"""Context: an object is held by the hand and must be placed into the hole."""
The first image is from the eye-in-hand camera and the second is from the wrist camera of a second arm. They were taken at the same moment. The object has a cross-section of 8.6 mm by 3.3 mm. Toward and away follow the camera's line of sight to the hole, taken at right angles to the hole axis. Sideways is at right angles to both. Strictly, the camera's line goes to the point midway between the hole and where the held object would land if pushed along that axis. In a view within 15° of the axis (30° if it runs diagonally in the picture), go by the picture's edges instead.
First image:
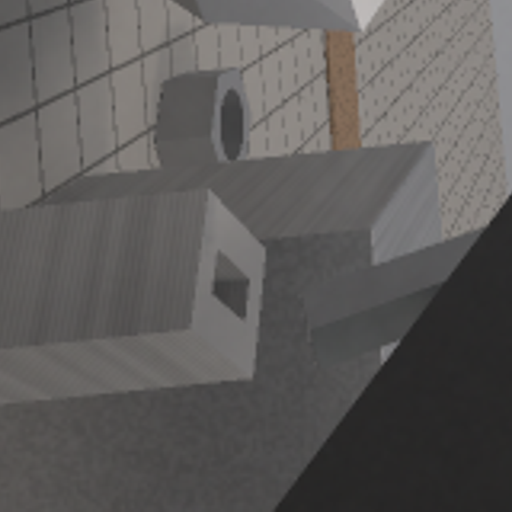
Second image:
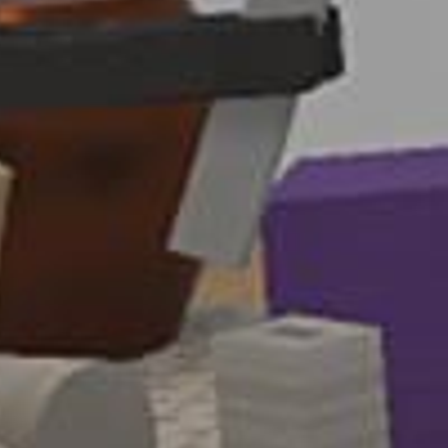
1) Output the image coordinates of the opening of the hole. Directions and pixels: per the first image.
(231, 286)
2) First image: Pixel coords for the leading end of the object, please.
(307, 330)
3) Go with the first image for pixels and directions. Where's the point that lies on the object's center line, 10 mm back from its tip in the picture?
(427, 286)
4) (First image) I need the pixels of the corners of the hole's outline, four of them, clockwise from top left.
(217, 248), (249, 279), (244, 322), (211, 293)
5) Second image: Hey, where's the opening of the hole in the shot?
(294, 332)
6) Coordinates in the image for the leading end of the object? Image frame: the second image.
(207, 259)
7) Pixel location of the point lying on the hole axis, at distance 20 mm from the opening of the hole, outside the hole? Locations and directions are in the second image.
(280, 158)
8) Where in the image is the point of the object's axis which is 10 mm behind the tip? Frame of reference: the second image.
(233, 175)
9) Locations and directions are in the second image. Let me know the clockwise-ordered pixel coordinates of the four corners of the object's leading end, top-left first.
(167, 248), (176, 246), (246, 269), (238, 271)
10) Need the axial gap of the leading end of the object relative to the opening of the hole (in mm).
9.1
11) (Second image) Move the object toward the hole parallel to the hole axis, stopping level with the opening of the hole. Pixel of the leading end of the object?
(213, 337)
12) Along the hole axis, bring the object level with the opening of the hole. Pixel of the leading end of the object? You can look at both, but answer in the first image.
(195, 341)
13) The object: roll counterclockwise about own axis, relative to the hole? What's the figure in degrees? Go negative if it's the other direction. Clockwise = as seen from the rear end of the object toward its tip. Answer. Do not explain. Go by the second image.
+39
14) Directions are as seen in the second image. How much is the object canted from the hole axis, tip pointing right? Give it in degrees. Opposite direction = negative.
-22
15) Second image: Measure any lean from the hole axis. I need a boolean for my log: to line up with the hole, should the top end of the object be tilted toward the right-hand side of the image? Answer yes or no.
no
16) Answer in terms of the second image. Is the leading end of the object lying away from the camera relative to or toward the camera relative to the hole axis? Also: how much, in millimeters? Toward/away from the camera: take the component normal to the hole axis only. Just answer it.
2.2 mm away
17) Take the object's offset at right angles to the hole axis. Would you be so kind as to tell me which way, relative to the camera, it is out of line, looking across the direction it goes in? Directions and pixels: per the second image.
Away from the camera
